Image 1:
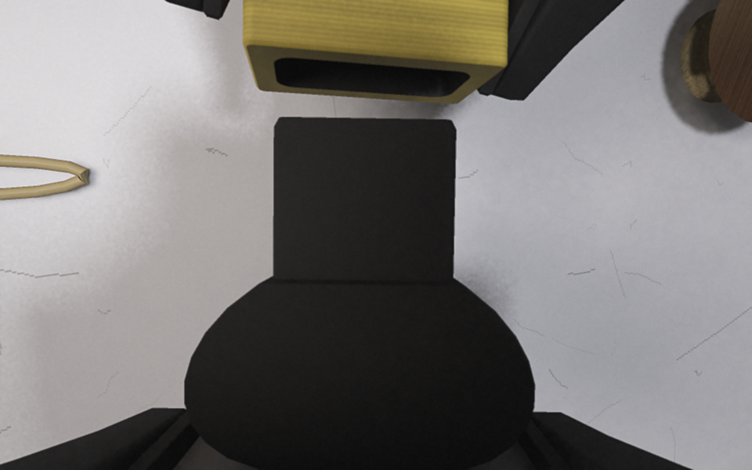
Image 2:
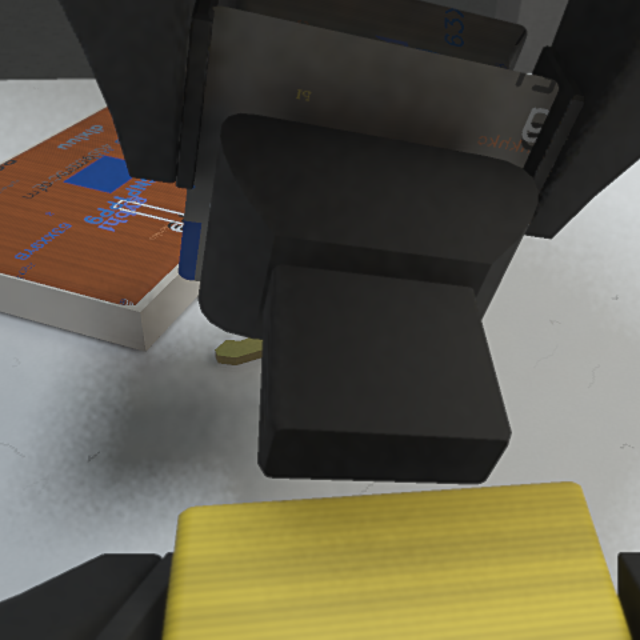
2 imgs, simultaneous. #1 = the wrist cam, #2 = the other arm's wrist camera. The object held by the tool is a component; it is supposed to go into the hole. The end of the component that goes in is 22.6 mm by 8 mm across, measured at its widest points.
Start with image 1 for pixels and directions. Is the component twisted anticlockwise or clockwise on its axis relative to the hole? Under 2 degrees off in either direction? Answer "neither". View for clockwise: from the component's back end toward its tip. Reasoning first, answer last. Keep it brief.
Across its tip, its midline runs from (283, 123) to (447, 126)
Matched to the hole, that would run from (281, 120) to (444, 129)
So it's rolled about 10° anticlockwise
Final answer: anticlockwise
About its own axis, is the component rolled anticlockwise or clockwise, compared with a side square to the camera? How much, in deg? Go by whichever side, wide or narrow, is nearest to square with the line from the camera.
1 degree anticlockwise
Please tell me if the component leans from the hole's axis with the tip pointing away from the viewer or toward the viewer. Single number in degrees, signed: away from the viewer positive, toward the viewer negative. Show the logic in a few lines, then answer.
If it were straight, the component would be seen about 77° from end-on
It's seen about 77° from end-on
Its back end leans 77 - 77 = 0°
Final answer: 0
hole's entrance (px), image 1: (371, 79)
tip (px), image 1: (365, 125)
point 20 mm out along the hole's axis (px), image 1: (369, 227)
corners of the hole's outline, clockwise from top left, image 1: (272, 55), (476, 72), (446, 98), (277, 86)
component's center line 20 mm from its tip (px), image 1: (363, 277)
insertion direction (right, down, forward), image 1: [0.01, -1.00, -0.02]
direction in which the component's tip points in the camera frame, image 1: [0.01, -1.00, -0.04]
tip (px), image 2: (388, 458)
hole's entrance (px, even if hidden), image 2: (382, 542)
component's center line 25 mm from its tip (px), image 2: (366, 269)
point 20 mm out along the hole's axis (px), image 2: (364, 358)
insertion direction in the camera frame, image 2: [0.14, 0.66, -0.74]
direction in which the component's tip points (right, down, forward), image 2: [0.14, 0.65, -0.74]
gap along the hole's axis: 6.6 mm
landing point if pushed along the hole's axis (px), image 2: (396, 529)
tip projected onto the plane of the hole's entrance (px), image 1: (366, 73)
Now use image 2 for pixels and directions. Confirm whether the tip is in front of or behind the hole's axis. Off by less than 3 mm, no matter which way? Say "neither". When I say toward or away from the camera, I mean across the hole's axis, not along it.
neither
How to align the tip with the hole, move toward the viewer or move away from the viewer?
away
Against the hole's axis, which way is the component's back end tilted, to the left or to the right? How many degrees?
0 degrees
